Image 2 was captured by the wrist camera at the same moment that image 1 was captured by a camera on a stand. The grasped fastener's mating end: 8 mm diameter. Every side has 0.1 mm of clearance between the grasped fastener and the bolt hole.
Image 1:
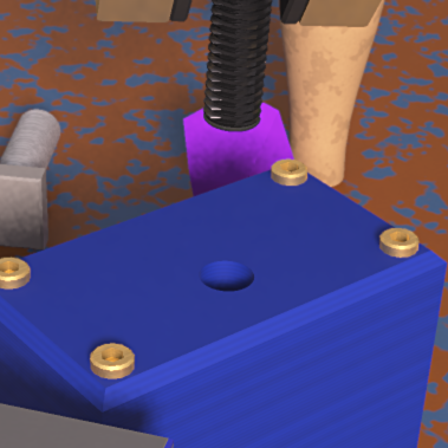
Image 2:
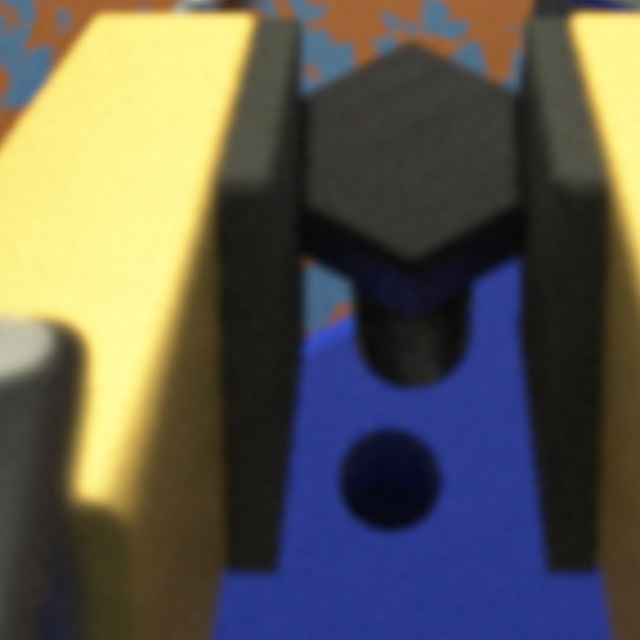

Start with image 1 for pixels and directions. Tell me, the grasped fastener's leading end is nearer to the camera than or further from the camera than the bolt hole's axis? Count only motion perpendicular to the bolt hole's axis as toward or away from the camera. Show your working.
Image 1: bottom at (231, 119), bolt hole at (226, 275)
Image 2: bottom at (412, 335), bolt hole at (390, 479)
Let g be the gap along the axis, d the offset away from image 1's camera, and s the offset to the right in image 1
s ≈ -0.4 mm
In image 1 it looks 21.0 mm out along the axis: 0.84 g + 0.55 d = 21.0
In image 2 it looks 9.3 mm out along the axis: 0.29 g - 0.96 d + 0.08 s = 9.3
Solving: g = 26.2 mm, d = -1.8 mm
=> Nearer

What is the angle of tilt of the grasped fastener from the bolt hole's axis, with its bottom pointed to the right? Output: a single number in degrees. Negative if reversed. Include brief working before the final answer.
Bottom at (231, 119)
10 mm back along its center line: (237, 49)
If it were straight, that would be at (234, 49)
The difference has a component of 2.8 px to the right
At about 7.65 px/mm, that's 2.8 / 7.65 = 0.4 mm
Its top leans asin(0.4 / 10) = 2° that way, so its bottom points to the left
=> -2

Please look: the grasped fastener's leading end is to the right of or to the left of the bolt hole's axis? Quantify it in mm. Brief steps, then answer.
Bottom at (231, 119), bolt hole at (226, 275)
Gap along the axis ≈ 26.3 mm
Pushed straight in, it lands at (223, 282)
Its miss has a component of 3.0 px to the left
Scale that way ≈ 6.81 px/mm
Offset = 3.0 / 6.81 = 0.4 mm
=> 0.4 mm left
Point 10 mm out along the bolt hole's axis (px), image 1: (229, 217)
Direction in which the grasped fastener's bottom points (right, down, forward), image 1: [-0.09, 0.78, 0.62]
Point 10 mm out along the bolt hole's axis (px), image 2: (393, 439)
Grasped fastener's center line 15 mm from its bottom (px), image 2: (412, 243)
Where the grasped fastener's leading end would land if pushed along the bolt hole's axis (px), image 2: (399, 457)

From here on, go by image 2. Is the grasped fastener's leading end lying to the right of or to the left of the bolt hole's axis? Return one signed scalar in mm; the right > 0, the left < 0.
0.6
